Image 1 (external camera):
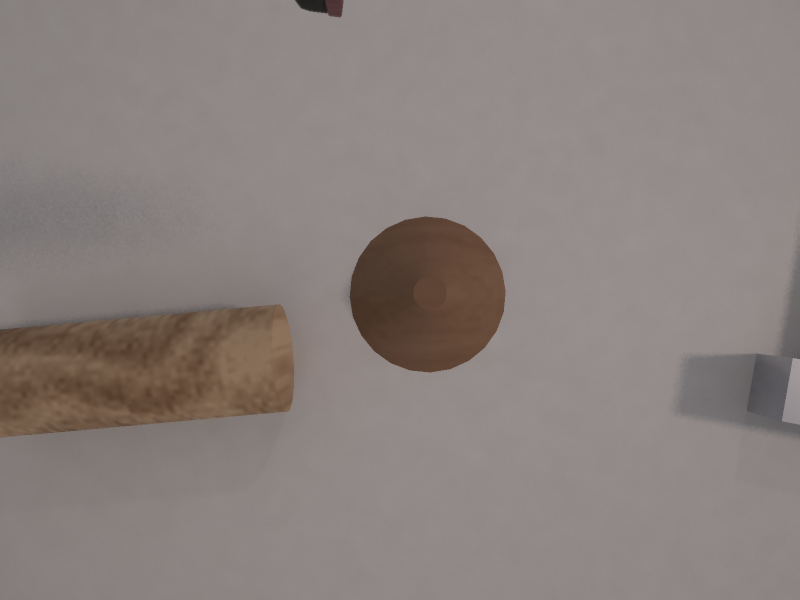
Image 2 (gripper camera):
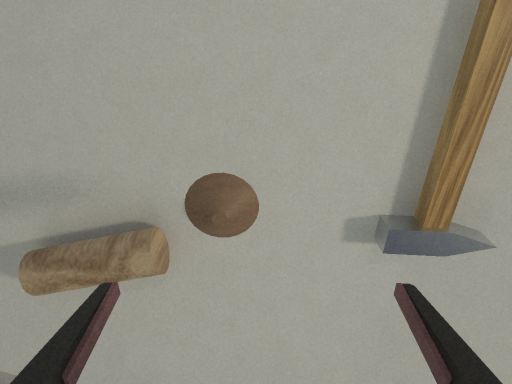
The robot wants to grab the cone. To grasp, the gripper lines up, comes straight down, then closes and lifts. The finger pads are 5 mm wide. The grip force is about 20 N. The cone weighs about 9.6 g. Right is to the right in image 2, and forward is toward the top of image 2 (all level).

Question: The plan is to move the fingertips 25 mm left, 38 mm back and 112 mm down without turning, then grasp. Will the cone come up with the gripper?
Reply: No.

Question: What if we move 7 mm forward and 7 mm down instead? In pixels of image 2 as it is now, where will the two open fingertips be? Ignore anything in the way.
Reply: [123, 259] and [391, 260]

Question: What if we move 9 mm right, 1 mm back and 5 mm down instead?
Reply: [149, 281] and [413, 282]

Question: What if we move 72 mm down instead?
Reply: [167, 193] and [346, 193]

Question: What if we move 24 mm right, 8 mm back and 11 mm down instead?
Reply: [196, 282] and [443, 283]

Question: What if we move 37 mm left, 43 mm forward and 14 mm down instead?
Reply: [0, 158] and [290, 158]

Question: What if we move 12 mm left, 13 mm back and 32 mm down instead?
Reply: [124, 260] and [337, 261]

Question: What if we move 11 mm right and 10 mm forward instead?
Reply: [145, 265] and [431, 265]

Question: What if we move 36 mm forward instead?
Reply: [98, 195] and [416, 196]
